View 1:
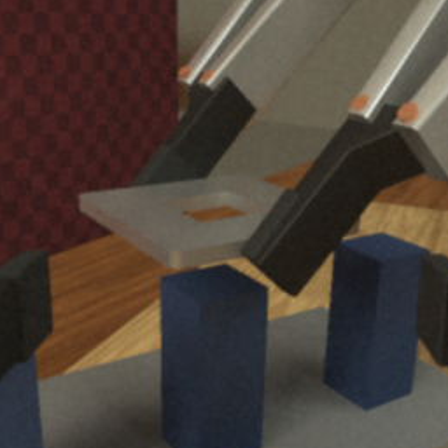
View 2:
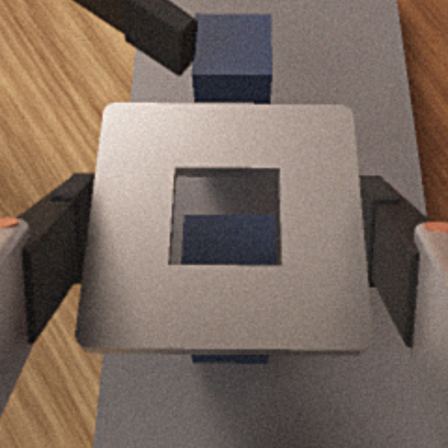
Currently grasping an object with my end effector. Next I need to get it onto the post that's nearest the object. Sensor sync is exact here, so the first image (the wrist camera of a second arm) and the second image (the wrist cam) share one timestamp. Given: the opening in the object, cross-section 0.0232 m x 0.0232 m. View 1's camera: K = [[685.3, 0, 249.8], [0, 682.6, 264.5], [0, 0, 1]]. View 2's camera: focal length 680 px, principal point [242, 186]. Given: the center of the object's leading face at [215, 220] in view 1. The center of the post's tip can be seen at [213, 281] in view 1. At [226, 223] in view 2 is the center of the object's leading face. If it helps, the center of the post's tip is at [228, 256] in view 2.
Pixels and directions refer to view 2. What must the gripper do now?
It's lined up and straight, so slide it straight on.

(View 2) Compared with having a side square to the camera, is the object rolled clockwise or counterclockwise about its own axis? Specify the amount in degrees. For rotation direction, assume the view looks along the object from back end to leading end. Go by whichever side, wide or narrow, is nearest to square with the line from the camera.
3° clockwise
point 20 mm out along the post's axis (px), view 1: [214, 214]
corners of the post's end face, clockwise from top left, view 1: [159, 276], [226, 263], [269, 287], [199, 303]
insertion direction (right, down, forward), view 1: [-0.03, 0.94, 0.35]
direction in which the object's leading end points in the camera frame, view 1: [-0.03, 0.94, 0.35]
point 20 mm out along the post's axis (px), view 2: [227, 220]
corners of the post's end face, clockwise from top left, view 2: [183, 214], [275, 215], [276, 302], [179, 301]
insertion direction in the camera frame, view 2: [-0.01, 0.49, 0.87]
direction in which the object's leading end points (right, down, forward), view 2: [-0.01, 0.49, 0.87]
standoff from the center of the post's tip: 1.83 cm
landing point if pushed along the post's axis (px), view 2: [227, 256]
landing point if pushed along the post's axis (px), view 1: [214, 282]
